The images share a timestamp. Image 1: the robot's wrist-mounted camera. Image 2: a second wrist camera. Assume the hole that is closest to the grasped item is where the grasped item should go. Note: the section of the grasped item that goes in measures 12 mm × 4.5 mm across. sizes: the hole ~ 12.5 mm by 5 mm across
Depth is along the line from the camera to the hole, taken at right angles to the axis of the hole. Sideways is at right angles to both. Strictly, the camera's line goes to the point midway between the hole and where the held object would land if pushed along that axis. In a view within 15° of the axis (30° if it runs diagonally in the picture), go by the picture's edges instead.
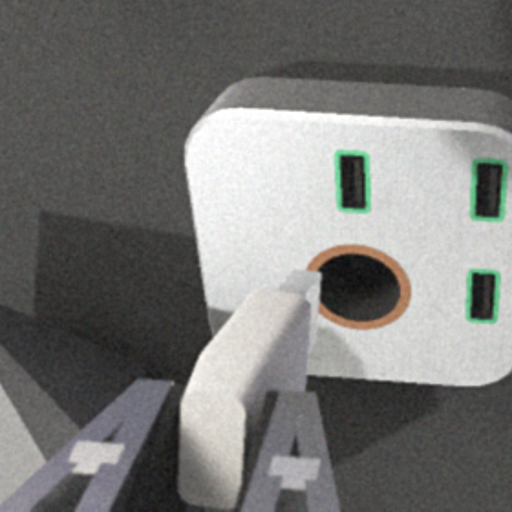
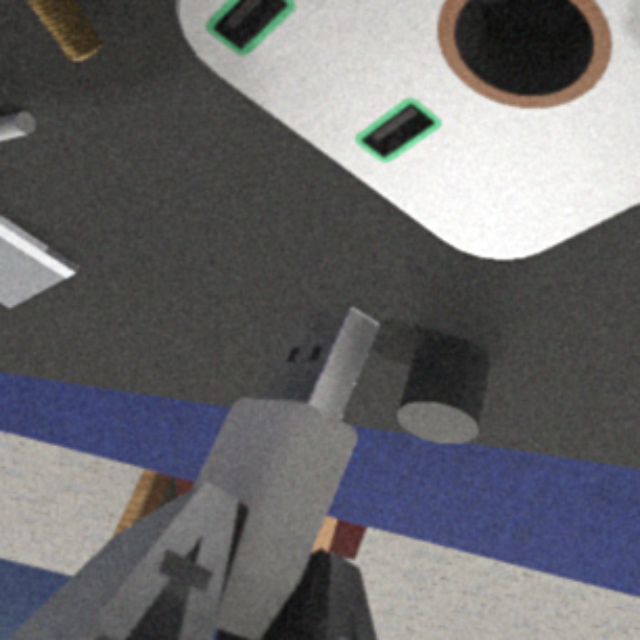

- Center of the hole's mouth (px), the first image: (352,182)
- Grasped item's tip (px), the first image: (304,306)
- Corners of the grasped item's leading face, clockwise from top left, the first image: (292,267), (321,271), (316,344), (287,340)
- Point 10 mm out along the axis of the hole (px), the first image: (341,212)
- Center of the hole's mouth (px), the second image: (397,131)
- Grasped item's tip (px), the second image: (339,318)
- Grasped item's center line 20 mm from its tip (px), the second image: (263,486)
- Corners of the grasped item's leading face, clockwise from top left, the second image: (300,312), (352,306), (381,324), (328,329)
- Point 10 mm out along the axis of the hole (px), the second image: (379,180)
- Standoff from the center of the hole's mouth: 33 mm
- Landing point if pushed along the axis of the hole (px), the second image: (405,131)
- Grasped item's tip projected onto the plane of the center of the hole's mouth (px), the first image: (349,186)
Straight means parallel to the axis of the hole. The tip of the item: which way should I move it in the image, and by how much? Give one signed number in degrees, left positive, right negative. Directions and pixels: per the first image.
7°
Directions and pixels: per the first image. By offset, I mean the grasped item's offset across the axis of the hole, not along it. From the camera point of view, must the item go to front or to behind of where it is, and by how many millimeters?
To front, 1 mm
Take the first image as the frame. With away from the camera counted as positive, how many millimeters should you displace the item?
-1 mm
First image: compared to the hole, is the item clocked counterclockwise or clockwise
clockwise
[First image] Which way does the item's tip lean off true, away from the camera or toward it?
Away
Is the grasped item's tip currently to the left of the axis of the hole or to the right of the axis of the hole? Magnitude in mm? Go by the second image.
Right, 1 mm
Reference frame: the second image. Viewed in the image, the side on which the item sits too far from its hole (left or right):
Right
